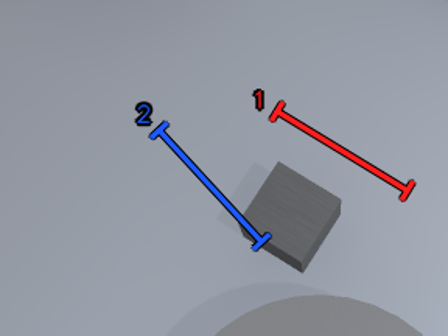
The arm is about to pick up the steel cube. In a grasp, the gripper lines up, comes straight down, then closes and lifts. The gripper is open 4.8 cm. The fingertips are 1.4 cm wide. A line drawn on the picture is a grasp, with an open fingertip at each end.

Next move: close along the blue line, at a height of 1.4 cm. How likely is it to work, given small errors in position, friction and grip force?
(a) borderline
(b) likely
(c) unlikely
c
